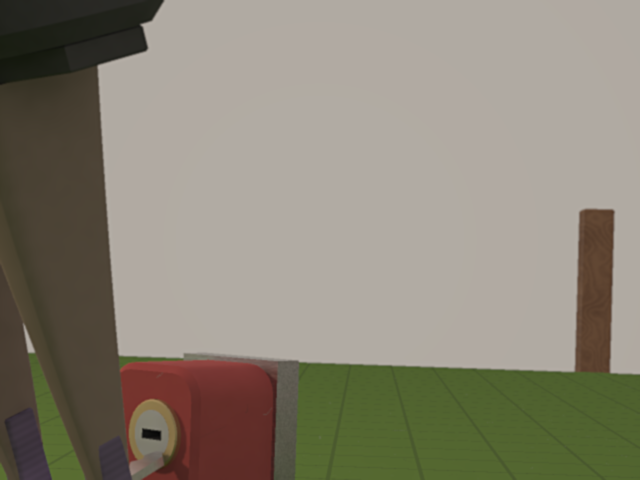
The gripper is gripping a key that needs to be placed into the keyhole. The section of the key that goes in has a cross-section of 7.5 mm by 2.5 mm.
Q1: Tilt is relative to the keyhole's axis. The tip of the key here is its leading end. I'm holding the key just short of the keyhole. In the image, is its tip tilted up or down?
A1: Up
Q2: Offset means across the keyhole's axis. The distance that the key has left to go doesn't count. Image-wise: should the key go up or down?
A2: Up
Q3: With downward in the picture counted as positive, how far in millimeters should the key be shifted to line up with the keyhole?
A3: -5.9 mm
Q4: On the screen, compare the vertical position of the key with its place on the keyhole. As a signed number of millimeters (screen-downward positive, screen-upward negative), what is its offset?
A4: +5.9 mm
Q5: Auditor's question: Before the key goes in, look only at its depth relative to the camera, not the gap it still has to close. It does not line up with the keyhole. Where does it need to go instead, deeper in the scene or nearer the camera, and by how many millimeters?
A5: Deeper in the scene, 3.3 mm
